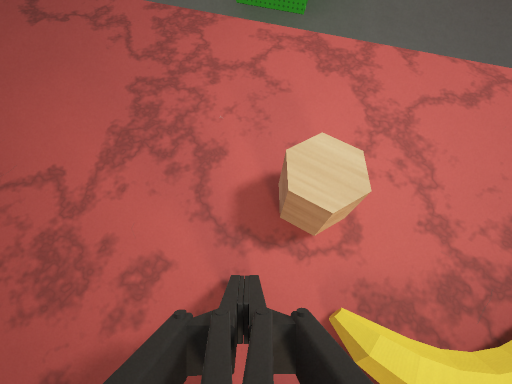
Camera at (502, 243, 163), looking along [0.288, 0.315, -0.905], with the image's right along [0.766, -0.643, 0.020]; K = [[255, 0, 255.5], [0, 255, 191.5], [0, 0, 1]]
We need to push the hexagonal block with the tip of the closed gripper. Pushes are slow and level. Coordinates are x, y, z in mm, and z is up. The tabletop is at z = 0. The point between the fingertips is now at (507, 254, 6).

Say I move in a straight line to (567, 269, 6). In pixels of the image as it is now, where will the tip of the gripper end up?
(301, 210)

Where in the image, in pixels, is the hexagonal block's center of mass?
(318, 186)

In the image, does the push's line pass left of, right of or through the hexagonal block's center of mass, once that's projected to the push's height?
Through it

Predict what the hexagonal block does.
It slides along with almost no turn.

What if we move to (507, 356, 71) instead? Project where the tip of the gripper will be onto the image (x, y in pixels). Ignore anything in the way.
(105, 102)

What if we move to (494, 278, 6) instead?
(203, 272)
